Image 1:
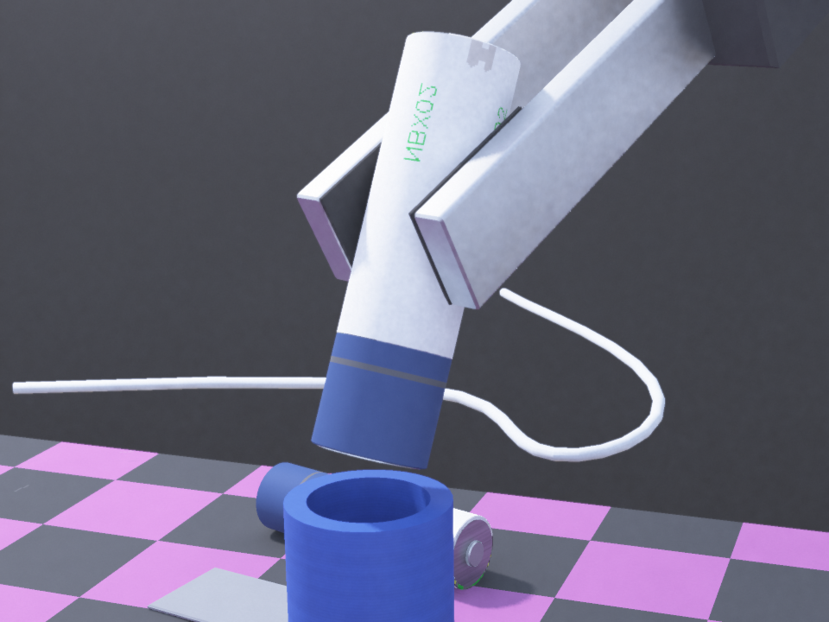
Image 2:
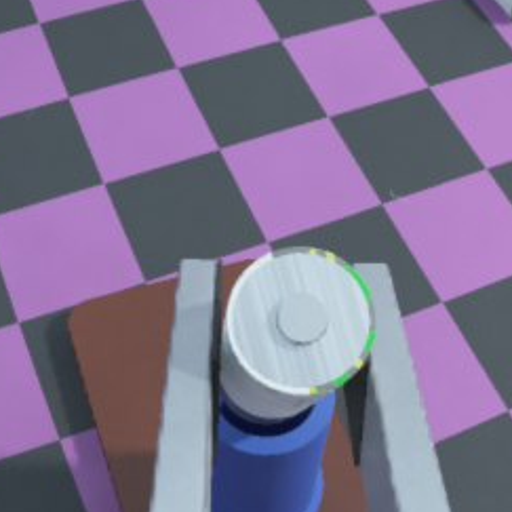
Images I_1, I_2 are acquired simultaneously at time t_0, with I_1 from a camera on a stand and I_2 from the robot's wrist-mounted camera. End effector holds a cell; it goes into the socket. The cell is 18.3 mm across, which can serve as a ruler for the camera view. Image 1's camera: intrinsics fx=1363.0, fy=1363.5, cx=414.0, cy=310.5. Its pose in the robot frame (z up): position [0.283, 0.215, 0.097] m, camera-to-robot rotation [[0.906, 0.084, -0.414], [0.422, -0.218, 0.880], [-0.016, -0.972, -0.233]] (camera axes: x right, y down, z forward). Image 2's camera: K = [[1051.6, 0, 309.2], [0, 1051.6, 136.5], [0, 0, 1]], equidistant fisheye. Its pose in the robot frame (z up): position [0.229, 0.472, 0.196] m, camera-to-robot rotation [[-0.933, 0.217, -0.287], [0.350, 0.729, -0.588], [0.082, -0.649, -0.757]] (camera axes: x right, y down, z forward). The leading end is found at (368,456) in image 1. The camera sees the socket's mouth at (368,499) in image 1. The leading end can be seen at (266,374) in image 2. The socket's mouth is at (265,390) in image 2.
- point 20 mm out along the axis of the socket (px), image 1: (365,375)
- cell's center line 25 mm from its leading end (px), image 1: (405,298)
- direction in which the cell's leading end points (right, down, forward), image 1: [-0.23, 0.97, -0.05]
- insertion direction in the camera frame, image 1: [0.02, 0.97, 0.23]
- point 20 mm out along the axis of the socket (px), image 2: (270,338)
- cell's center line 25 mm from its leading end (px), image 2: (276,358)
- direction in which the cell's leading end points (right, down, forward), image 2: [-0.11, 0.32, 0.94]
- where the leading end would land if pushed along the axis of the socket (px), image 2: (264,391)
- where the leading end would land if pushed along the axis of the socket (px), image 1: (369,499)

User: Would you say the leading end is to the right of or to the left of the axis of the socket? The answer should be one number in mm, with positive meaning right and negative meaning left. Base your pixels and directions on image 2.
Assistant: 0

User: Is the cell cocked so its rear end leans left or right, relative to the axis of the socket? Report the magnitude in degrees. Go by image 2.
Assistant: 3 degrees right

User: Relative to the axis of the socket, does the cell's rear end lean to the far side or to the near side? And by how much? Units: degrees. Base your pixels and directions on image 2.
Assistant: 22 degrees to the near side

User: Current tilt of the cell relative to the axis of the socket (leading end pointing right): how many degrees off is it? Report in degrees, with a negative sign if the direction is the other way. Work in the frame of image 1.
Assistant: -15

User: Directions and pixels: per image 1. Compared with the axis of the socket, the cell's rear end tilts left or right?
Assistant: right
